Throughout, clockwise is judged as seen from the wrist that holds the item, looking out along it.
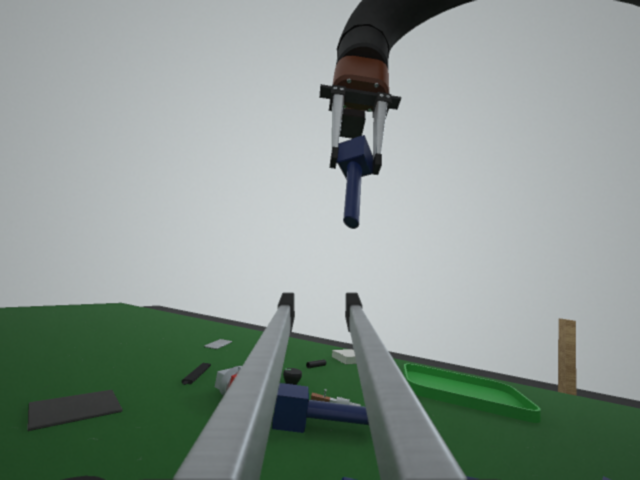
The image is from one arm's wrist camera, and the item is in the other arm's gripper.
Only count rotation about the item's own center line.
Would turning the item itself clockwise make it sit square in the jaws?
No

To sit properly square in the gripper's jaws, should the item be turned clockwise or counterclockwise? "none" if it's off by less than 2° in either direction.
Counterclockwise
